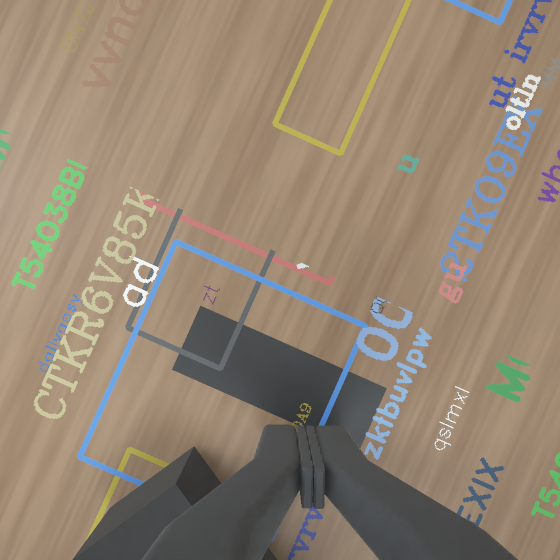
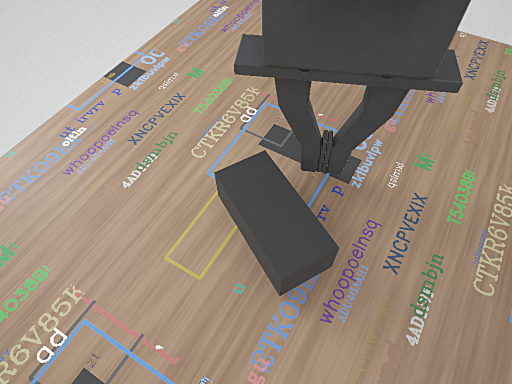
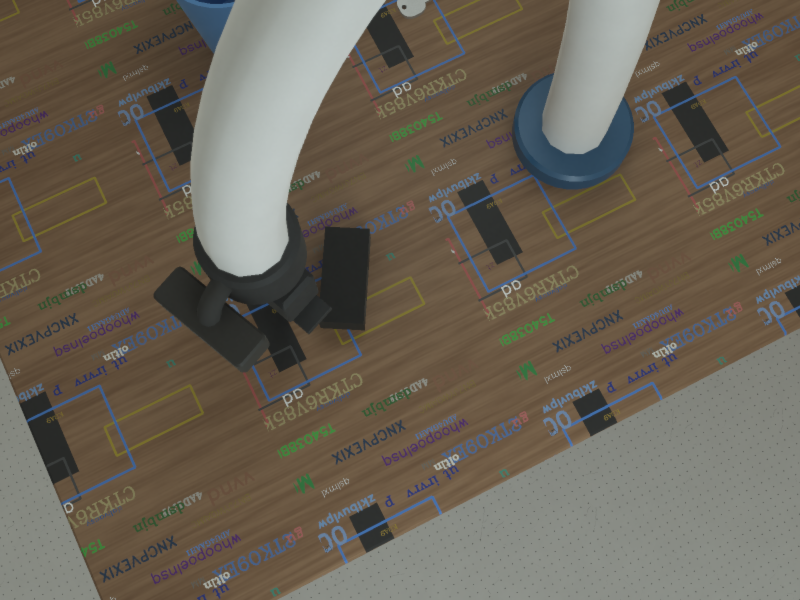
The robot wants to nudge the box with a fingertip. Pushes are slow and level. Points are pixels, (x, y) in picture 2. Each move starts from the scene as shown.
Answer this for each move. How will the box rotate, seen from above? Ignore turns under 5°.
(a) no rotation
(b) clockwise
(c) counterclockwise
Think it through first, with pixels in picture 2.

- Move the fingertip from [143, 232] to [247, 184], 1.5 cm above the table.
Center of mass: [271, 218]
Looking along the push, its line passes 2.4 cm left of the center of mass.
Pushing on the left turns it clockwise.
Answer: b

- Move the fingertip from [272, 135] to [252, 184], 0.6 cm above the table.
Center of mass: [271, 218]
Looking along the push, its line passes 1.9 cm right of the center of mass.
Pushing on the right turns it counterclockwise.
Answer: c

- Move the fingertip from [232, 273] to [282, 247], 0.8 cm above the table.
Center of mass: [271, 218]
Looking along the push, its line passes 1.6 cm right of the center of mass.
Pushing on the right turns it counterclockwise.
Answer: c

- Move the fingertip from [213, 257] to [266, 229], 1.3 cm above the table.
Center of mass: [271, 218]
Looking along the push, its line passes 0.5 cm right of the center of mass.
Pushing on the right turns it counterclockwise.
Answer: c

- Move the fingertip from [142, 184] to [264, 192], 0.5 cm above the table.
Center of mass: [271, 218]
Looking along the push, its line passes 2.1 cm left of the center of mass.
Pushing on the left turns it clockwise.
Answer: b

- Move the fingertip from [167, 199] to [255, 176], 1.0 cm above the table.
Center of mass: [271, 218]
Looking along the push, its line passes 3.1 cm left of the center of mass.
Pushing on the left turns it clockwise.
Answer: b
